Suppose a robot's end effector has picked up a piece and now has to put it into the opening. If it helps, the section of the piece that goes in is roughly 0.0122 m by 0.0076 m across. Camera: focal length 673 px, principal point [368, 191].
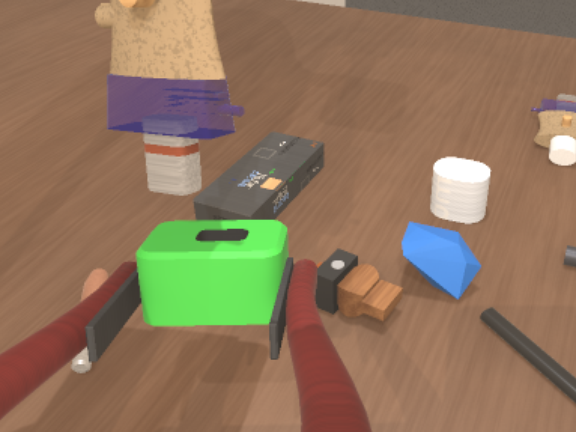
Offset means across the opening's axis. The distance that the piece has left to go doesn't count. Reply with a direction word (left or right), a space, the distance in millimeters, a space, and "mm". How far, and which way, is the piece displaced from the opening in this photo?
left 10 mm

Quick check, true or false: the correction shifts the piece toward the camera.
True

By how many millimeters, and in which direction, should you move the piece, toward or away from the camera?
4 mm toward the camera

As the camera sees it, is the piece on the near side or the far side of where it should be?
the far side
